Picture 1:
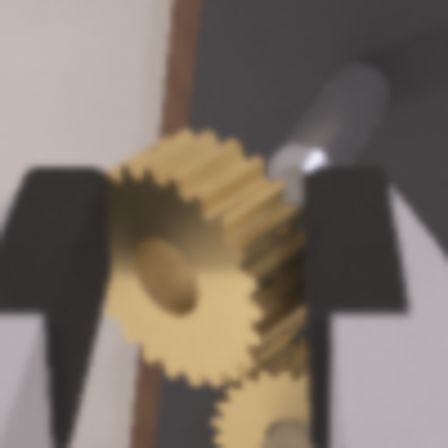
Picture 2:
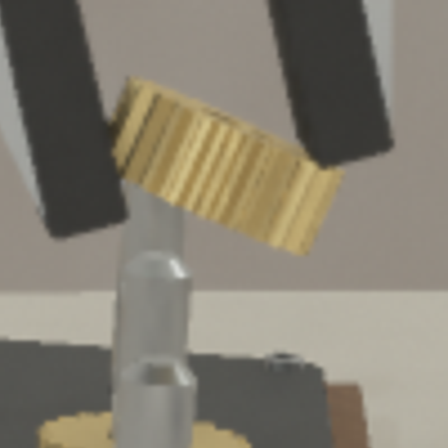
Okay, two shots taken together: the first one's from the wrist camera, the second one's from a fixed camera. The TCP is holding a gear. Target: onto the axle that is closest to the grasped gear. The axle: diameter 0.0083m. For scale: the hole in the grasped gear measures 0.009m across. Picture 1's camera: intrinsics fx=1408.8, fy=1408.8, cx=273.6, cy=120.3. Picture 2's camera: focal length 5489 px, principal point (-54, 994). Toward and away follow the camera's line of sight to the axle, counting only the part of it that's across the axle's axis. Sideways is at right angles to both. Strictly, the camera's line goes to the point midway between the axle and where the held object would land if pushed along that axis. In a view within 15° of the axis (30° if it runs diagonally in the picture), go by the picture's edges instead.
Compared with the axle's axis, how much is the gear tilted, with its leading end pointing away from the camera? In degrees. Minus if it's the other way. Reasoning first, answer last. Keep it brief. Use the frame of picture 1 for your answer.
Leading end at (225, 238)
10 mm back along its center line: (163, 280)
If it were straight, that would be at (192, 283)
The difference has a component of 18.5 px farther from the camera
At about 7.87 px/mm, that's 18.5 / 7.87 = 2.4 mm
Its tail end leans asin(2.4 / 10) = 14° that way, so its leading end points closer to the camera
So: -14
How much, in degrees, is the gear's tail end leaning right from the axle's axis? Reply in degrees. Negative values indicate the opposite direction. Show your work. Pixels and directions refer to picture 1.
Leading end at (225, 238)
10 mm back along its center line: (163, 280)
If it were straight, that would be at (192, 283)
The difference has a component of 25.6 px left
At about 9.75 px/mm, that's 25.6 / 9.75 = 2.6 mm
Its tail end leans asin(2.6 / 10) = 15° that way, so its leading end points right
So: -15
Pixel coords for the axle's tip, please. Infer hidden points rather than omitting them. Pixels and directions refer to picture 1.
(296, 184)
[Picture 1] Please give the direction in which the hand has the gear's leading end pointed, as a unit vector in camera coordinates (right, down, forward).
[0.62, -0.37, 0.69]
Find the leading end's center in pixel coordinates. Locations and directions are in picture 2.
(200, 207)
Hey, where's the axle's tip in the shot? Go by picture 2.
(160, 360)
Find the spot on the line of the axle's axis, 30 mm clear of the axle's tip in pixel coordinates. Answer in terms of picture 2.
(182, 85)
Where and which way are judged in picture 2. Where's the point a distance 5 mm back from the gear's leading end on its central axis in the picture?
(219, 164)
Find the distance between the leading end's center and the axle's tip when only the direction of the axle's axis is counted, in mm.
17.2
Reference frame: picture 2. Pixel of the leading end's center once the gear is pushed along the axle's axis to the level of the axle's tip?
(187, 363)
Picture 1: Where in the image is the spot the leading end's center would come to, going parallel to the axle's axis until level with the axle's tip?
(274, 172)
